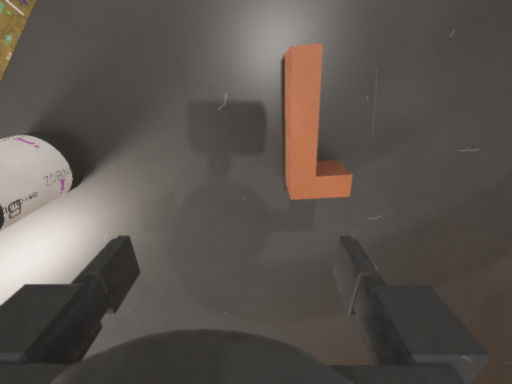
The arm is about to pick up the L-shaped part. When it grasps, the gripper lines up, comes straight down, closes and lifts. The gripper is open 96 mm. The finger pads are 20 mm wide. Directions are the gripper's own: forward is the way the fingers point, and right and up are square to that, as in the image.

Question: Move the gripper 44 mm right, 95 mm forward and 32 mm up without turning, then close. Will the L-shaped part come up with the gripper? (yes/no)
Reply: yes
